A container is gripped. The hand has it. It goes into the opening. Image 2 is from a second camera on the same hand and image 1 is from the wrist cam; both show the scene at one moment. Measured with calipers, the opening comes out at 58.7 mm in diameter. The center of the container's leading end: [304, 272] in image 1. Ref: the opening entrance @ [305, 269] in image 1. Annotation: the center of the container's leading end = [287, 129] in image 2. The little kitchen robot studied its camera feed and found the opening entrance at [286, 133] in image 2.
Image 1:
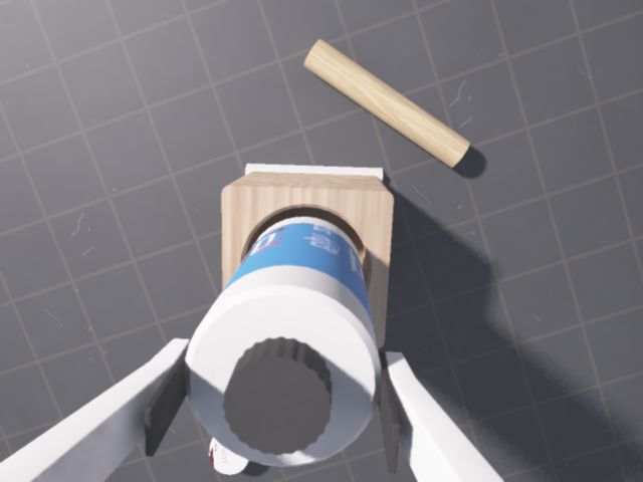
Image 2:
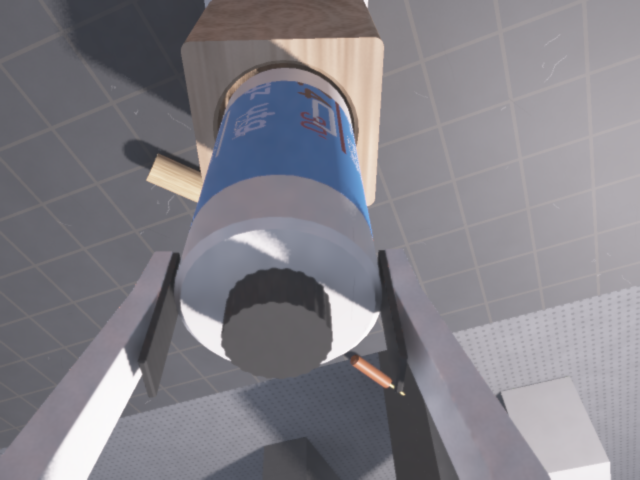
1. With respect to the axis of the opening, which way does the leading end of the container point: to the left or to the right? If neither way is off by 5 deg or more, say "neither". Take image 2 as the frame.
neither

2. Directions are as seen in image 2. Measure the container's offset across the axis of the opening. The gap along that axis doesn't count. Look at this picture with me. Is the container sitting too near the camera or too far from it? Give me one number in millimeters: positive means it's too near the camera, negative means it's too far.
+1.8 mm

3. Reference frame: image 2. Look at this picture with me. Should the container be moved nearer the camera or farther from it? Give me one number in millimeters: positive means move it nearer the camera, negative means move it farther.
-1.8 mm

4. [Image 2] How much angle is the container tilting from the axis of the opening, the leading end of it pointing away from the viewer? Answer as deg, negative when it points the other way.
0
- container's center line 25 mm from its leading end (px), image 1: [301, 289]
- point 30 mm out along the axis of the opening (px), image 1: [301, 288]
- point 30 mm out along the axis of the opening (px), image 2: [284, 167]
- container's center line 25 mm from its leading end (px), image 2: [286, 157]
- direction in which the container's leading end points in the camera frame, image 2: [-0.03, -0.59, 0.80]
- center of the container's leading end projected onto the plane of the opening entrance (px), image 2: [287, 129]
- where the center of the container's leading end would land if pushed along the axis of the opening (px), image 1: [304, 272]
